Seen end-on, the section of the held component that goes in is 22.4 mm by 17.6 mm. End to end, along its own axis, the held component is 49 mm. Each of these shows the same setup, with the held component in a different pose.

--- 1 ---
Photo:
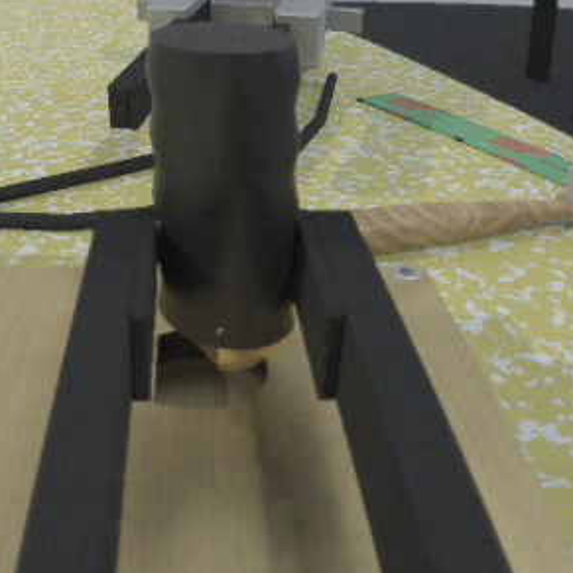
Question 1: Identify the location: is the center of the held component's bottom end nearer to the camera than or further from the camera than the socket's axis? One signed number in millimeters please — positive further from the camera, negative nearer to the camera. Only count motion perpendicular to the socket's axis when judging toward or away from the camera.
2

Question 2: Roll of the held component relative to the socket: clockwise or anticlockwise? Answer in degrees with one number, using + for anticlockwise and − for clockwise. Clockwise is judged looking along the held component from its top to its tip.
27

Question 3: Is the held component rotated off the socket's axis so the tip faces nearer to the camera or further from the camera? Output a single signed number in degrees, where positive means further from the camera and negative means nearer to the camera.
0

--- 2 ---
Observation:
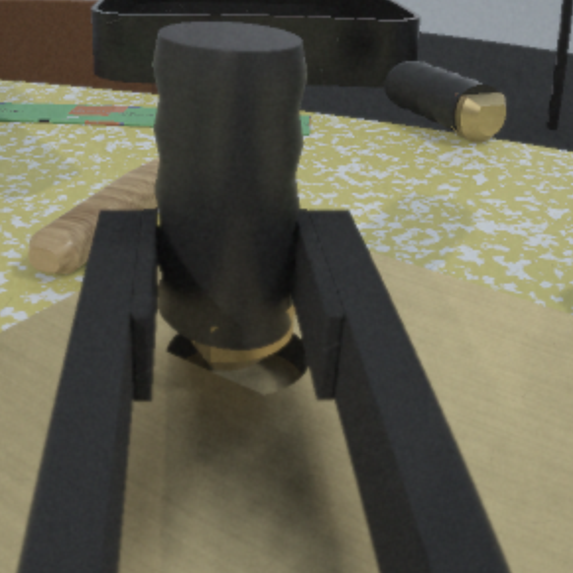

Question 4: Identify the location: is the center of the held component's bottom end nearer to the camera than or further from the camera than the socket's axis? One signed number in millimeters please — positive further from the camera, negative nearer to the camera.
2

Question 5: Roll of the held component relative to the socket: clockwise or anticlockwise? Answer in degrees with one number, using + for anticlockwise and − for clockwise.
-28

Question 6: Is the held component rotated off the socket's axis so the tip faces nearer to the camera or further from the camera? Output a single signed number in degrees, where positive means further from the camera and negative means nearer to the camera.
0

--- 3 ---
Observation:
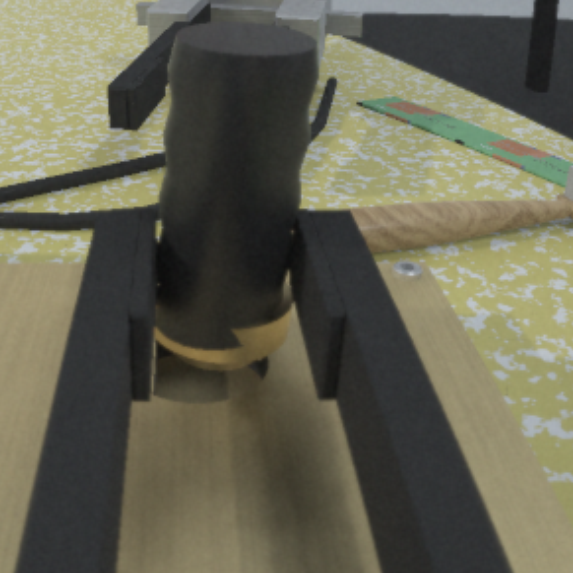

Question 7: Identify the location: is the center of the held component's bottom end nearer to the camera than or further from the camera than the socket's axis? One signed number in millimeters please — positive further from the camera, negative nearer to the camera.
3

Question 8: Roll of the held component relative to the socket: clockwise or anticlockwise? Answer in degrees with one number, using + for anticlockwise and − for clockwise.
-26

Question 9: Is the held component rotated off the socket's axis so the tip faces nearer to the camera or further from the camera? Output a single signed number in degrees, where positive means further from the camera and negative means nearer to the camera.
1

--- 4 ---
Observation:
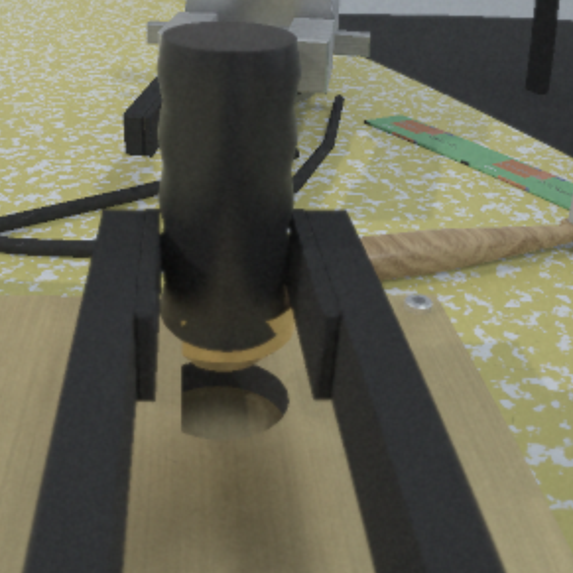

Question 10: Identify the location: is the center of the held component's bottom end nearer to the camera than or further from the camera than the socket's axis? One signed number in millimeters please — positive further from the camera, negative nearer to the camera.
0

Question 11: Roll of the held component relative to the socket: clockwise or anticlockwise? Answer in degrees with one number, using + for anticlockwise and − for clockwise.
0

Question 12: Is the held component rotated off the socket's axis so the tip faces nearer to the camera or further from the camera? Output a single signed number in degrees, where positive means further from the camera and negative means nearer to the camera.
0

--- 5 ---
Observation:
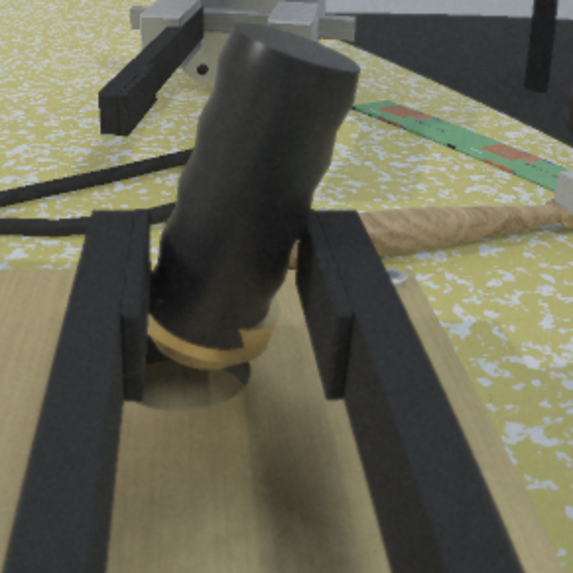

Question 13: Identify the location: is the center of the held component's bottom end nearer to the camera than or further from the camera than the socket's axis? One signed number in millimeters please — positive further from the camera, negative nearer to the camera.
1

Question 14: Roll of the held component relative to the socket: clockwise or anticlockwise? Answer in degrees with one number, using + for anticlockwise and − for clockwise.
-12

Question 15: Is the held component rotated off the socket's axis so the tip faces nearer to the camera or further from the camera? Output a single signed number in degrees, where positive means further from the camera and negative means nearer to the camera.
-1

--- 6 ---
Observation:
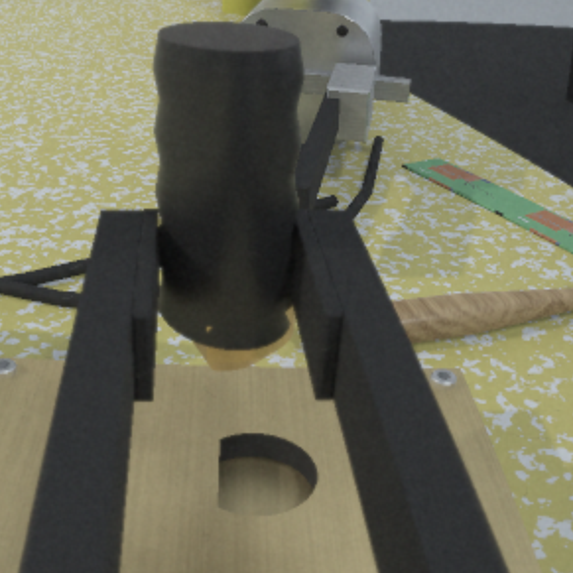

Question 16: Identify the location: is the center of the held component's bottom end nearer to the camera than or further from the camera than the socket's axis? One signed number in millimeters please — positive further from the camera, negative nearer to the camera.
-2

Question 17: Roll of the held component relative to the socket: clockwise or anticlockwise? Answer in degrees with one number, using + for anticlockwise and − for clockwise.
23

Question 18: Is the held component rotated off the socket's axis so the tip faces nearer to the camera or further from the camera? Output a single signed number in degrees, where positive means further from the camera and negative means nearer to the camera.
0

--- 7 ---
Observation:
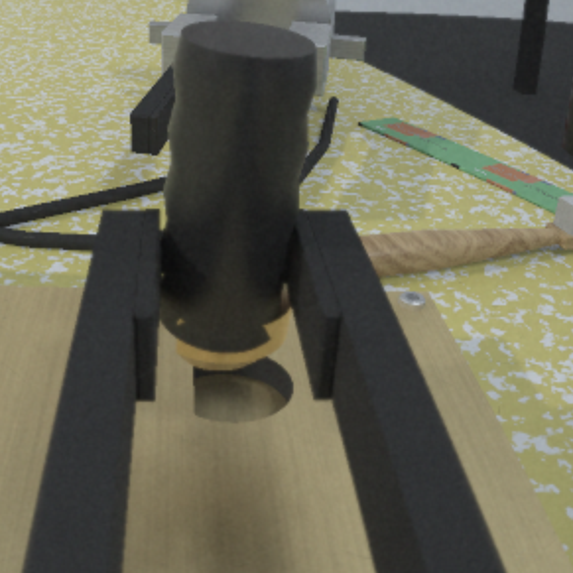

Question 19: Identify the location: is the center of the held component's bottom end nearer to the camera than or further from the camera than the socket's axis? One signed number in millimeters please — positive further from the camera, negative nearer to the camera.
-9

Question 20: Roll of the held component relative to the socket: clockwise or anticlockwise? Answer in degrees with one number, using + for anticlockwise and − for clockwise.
-1

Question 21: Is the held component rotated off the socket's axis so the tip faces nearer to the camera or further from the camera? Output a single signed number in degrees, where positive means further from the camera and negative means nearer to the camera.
1

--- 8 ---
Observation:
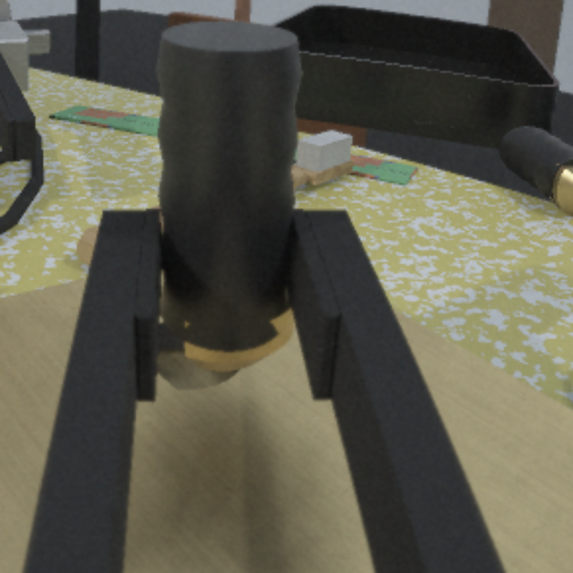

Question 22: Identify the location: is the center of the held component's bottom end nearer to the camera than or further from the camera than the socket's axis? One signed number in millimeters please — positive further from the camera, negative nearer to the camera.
-9

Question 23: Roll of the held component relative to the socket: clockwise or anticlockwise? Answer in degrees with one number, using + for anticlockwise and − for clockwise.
-31

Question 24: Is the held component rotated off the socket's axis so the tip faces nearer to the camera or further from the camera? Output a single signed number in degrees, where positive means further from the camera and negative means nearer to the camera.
2
